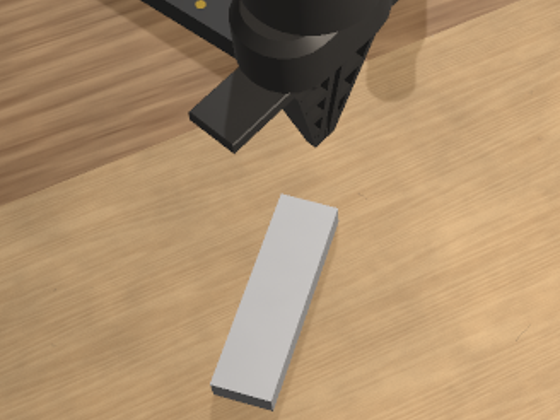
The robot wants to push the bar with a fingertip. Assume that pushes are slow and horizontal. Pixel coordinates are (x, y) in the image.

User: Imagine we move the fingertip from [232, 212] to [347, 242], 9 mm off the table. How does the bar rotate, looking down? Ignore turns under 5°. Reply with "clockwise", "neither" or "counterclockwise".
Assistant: clockwise
